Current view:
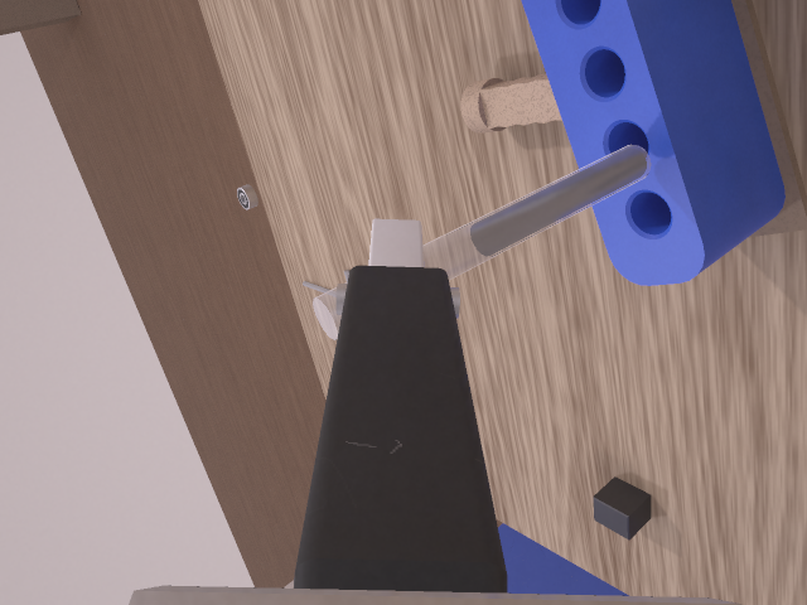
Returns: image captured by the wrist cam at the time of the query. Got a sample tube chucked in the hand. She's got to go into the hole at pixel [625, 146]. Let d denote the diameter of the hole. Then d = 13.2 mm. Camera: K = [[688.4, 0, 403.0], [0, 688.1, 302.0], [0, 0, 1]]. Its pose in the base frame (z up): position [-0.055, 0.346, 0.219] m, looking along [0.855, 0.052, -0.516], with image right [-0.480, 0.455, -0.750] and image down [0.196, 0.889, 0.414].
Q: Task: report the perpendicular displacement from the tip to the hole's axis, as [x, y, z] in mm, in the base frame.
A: [6.3, -5.1, 0.0]

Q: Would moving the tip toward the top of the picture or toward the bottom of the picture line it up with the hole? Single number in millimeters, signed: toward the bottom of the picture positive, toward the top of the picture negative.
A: -5.2

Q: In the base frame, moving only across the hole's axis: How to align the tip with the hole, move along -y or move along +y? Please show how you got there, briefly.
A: Move toward the bottom of the picture ≈ -5.2 mm, along [-0.02, 1.00, 0.00]
Move to the far side ≈ 6.2 mm, along [1.00, 0.02, 0.00]
y: -5.2 × 1.0 + 6.2 × 0.02 = -5.1 mm
Answer: -y

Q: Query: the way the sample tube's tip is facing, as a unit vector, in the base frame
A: [-0.13, 0.01, -0.99]

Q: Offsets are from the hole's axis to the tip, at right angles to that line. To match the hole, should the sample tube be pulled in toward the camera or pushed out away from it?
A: Pushed out

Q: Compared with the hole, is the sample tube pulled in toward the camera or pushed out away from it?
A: Pulled in

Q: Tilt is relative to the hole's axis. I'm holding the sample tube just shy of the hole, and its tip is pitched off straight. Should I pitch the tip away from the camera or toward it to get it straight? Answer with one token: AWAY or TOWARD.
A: AWAY

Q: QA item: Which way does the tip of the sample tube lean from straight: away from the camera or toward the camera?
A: The tip leans 7° toward the camera.

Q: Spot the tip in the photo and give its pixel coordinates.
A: (637, 161)

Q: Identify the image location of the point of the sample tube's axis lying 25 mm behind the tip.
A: (571, 194)

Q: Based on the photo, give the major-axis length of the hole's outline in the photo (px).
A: 46

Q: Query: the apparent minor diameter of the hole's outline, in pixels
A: 39

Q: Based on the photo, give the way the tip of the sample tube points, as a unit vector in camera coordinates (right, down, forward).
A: [0.81, -0.42, 0.40]

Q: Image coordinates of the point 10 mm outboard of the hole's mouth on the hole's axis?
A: (604, 157)

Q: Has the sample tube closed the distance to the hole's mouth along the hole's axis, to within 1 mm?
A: No

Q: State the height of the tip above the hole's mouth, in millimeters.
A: 6.7

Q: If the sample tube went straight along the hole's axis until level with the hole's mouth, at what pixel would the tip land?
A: (651, 153)
